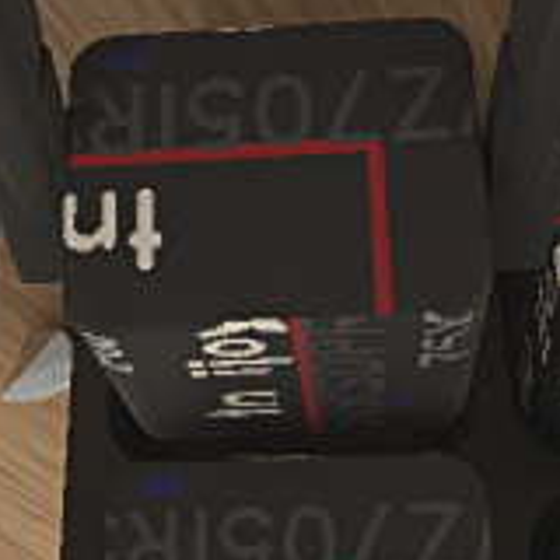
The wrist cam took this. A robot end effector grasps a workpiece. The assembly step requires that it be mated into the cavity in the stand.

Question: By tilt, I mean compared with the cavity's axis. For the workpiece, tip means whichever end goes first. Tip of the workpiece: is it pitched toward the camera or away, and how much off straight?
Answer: Away, 10°
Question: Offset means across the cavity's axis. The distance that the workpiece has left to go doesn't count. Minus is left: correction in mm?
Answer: -0.9 mm
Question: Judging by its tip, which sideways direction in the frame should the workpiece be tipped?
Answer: Left
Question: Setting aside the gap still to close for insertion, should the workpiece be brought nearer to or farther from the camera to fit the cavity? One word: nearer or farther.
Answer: farther
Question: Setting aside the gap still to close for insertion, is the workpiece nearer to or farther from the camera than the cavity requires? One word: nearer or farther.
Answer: nearer
